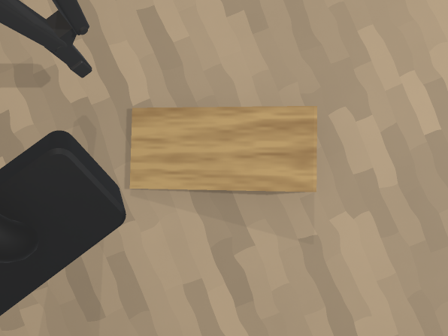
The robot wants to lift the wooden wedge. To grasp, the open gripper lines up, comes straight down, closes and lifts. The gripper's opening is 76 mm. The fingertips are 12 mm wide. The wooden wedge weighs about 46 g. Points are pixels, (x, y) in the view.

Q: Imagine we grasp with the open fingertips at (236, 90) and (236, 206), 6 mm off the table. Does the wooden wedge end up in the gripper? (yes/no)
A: yes
